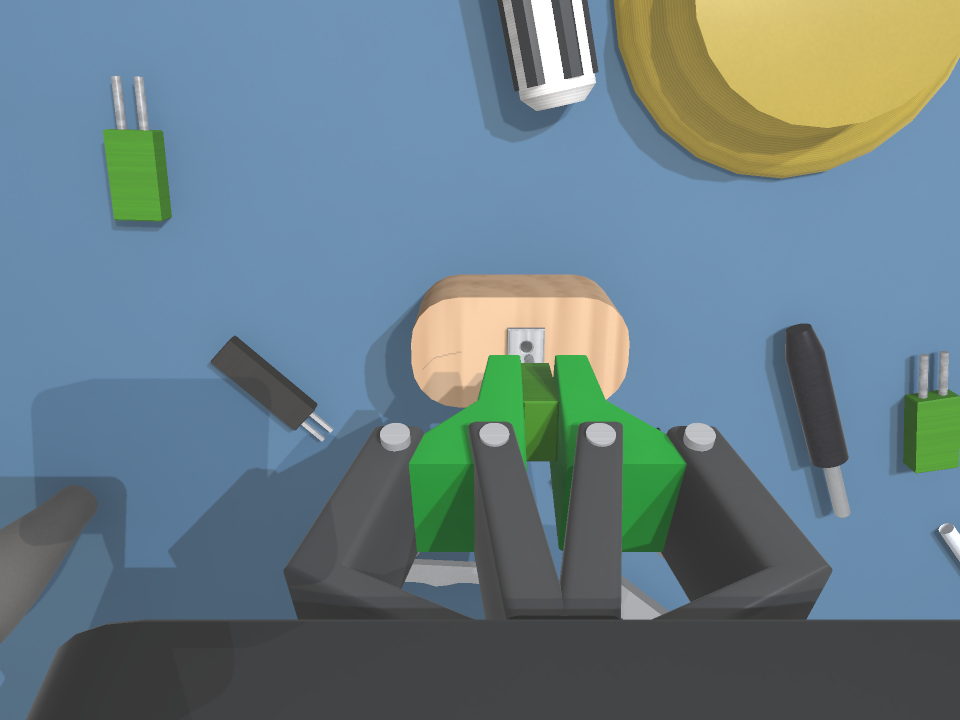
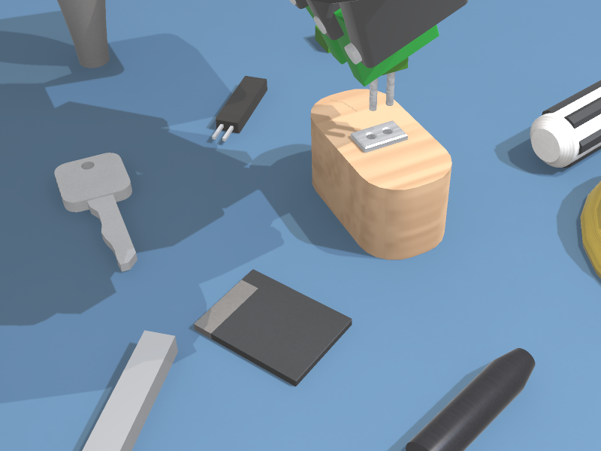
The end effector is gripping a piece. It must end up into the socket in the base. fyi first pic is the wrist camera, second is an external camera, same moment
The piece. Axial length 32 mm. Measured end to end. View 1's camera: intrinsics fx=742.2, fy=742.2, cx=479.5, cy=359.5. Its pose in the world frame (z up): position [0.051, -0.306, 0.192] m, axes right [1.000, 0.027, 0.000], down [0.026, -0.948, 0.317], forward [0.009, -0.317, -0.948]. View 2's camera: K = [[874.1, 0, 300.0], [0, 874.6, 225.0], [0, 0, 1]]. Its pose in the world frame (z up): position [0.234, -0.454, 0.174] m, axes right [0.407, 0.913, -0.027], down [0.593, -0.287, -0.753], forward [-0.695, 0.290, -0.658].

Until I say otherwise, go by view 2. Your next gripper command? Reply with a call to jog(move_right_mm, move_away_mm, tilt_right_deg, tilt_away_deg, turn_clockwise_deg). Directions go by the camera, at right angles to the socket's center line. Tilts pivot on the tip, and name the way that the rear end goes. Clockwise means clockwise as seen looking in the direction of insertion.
jog(-0.2, -0.1, 0, 0, 0)
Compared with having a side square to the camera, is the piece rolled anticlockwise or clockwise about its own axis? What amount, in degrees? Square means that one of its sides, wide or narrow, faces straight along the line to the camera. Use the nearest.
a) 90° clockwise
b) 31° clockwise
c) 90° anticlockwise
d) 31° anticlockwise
d
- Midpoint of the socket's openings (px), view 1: (526, 358)
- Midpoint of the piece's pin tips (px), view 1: (528, 370)
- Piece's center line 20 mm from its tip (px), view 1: (535, 405)
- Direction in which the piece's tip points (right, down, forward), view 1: [0.00, -0.32, 0.95]
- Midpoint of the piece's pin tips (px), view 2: (381, 106)
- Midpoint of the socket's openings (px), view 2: (379, 133)
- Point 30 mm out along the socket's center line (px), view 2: (383, 34)
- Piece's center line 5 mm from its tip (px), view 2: (381, 90)
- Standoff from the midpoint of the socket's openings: 8.6 mm
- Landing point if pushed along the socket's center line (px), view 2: (380, 133)
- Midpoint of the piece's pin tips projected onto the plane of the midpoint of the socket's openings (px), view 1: (526, 357)
